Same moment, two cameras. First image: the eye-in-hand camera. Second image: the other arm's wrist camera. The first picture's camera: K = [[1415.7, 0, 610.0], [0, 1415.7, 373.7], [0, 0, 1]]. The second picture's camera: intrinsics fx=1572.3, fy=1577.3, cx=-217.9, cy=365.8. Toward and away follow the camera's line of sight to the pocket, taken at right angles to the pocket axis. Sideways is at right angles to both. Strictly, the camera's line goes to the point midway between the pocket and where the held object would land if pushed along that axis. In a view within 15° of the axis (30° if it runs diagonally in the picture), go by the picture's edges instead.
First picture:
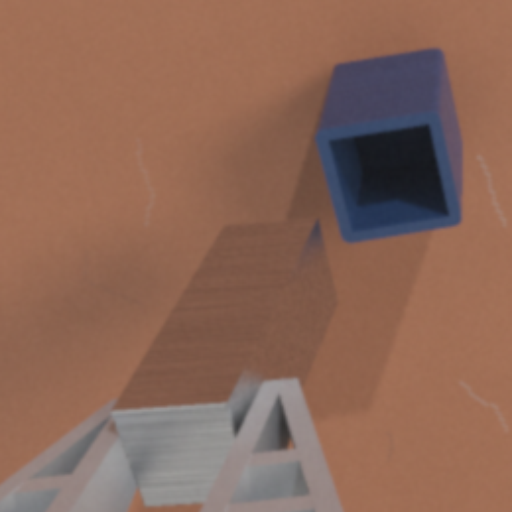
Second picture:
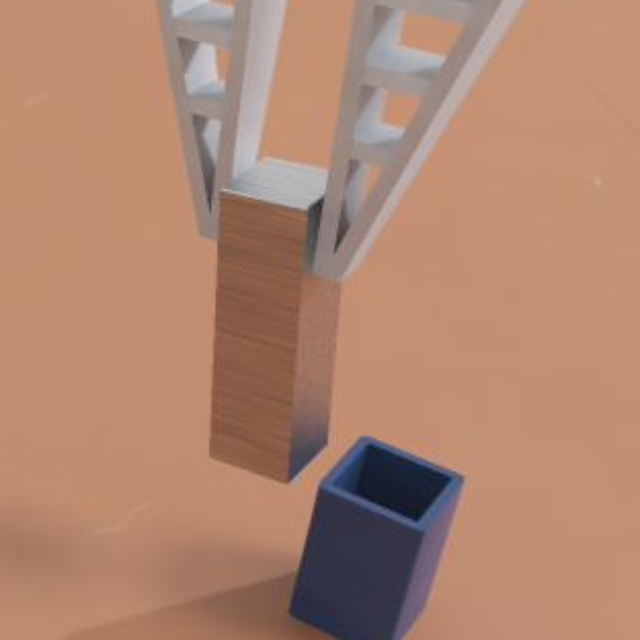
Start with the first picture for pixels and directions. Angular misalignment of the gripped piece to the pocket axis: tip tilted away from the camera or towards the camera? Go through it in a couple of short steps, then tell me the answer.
If it were straight, the gripped piece would be seen about 27° from end-on
It's seen about 31° from end-on
Its rear end leans 31 - 27 = 4° away from the camera, so its tip points towards the camera
So: Towards

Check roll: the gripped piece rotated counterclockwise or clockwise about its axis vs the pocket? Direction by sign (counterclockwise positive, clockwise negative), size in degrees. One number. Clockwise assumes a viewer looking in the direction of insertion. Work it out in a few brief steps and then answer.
Across its tip, its midline runs from [236, 267] to [328, 259]
Matched to the pocket, that would run from [236, 268] to [328, 258]
So it's rolled about 2° clockwise
So: -2

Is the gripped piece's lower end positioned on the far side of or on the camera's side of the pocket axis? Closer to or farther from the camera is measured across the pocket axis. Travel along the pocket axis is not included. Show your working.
The first picture: tip at [282, 263], pocket at [390, 179]
The second picture: tip at [268, 451], pocket at [392, 481]
Let g be the gap along the axis, d the offset away from the first picture's camera, and s the offset to the right in the first picture
s ≈ -13.5 mm
In the first picture it looks 15.4 mm out along the axis: 0.4 g + 0.92 d + 0.07 s = 15.4
In the second picture it looks -0.6 mm out along the axis: 0.8 g - 0.47 d - 0.37 s = -0.6
Solving: g = 2.7 mm, d = 16.6 mm
So: Far side

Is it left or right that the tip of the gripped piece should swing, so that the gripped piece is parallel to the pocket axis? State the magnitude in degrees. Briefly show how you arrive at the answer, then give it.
Tip at [282, 263]
50 mm back along its center line: [189, 448]
If it were straight, that would be at [236, 440]
The difference has a component of 45.8 px left
At about 8.21 px/mm, that's 45.8 / 8.21 = 5.6 mm
Its rear end leans asin(5.6 / 50) = 6° that way, so its tip points right
So: 6 deg left

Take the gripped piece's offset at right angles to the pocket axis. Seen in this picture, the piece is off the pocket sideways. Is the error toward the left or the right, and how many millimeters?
Toward the left, 13.5 mm

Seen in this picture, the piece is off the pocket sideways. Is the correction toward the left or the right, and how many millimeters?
Toward the right, 13.5 mm

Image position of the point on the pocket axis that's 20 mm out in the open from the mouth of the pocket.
[382, 234]

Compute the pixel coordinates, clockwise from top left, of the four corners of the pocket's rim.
[328, 140], [429, 123], [449, 216], [352, 232]

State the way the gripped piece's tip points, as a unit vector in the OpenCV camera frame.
[0.04, -0.53, 0.85]

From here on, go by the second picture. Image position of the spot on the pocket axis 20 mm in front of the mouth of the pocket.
[417, 388]

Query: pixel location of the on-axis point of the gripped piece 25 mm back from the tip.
[276, 328]

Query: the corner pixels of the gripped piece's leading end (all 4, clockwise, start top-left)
[208, 458], [250, 419], [327, 445], [287, 486]

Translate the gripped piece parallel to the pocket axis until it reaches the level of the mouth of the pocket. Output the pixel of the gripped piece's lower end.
[265, 464]

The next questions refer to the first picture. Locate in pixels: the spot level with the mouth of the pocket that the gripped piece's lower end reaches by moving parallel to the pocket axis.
[284, 255]
